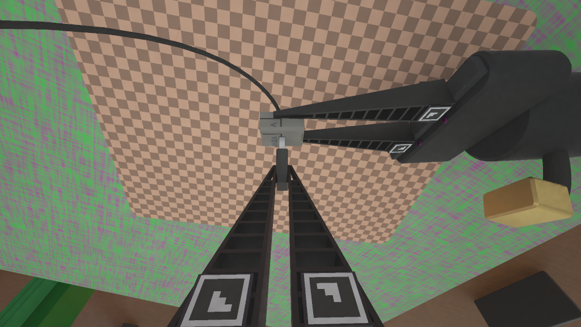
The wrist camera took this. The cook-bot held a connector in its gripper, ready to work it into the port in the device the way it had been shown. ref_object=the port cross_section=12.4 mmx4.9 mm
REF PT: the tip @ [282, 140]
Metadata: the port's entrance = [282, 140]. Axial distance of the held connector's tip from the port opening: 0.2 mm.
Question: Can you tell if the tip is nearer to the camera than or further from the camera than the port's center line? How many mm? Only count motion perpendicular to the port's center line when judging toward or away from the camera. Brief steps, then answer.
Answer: Tip at [282, 140], port at [282, 140]
Gap along the axis ≈ 0.2 mm
Pushed straight in, it lands at [282, 140]
Its miss has a component of 0.0 px nearer to the camera
Scale that way ≈ 0.65 px/mm
Offset = 0.0 / 0.65 = 0.0 mm
So: 0.0 mm

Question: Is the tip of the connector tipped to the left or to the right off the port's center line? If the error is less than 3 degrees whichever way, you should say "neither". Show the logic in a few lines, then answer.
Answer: Tip at [282, 140]
30 mm back along its center line: [282, 175]
If it were straight, that would be at [282, 175]
The difference has a component of 0.0 px to the left
At about 1.35 px/mm, that's 0.0 / 1.35 = 0.0 mm
Its back end leans asin(0.0 / 30) = 0° that way
So: neither

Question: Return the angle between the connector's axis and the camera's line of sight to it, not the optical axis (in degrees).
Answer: 59 degrees

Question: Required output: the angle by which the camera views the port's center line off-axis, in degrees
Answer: 59 degrees
